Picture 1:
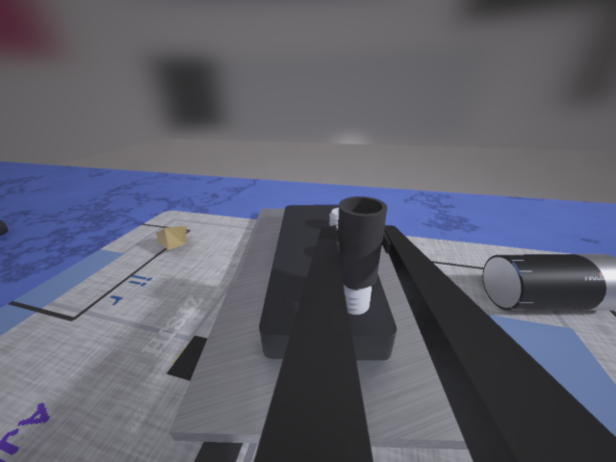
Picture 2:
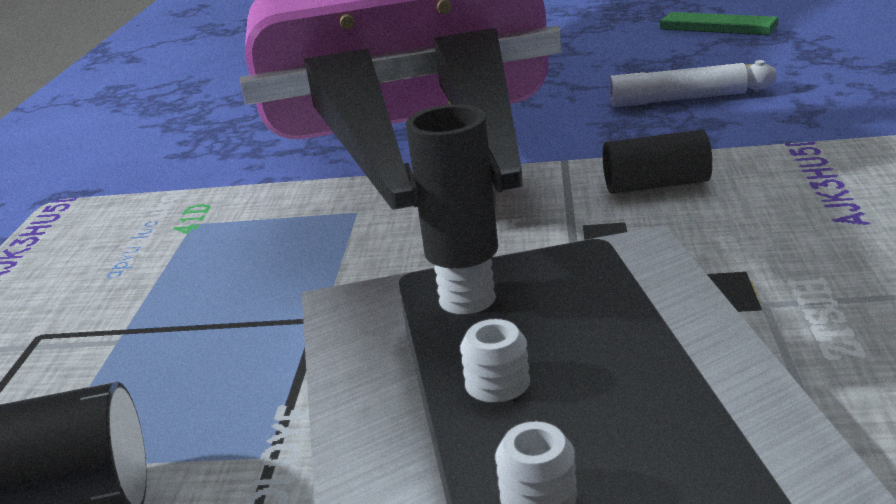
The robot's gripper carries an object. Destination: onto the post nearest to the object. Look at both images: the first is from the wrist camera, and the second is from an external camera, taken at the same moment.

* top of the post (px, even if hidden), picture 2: (461, 255)
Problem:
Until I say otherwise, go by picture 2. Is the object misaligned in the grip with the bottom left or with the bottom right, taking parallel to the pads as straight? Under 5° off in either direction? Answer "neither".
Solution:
neither
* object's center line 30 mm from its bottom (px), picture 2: (448, 147)
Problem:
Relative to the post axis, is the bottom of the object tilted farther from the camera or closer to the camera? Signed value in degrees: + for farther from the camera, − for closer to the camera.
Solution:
0
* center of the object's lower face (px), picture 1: (355, 274)
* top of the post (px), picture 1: (355, 281)
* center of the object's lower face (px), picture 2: (461, 250)
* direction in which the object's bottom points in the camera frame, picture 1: [0.03, 0.88, 0.48]
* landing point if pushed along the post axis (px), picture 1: (355, 279)
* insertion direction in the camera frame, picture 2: [0.11, 0.87, 0.49]
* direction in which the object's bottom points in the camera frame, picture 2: [0.11, 0.87, 0.49]
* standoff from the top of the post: 2.7 mm
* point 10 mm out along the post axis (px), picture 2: (458, 222)
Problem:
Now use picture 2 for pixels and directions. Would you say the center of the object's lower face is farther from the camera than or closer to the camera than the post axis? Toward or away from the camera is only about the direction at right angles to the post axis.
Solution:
closer
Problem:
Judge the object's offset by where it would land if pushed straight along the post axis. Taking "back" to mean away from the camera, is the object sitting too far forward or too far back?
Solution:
too far forward
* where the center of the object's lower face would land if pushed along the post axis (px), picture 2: (462, 258)
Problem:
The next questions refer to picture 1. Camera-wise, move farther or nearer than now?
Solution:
Nearer
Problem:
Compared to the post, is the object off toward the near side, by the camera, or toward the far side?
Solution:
Toward the far side, 2.0 mm.
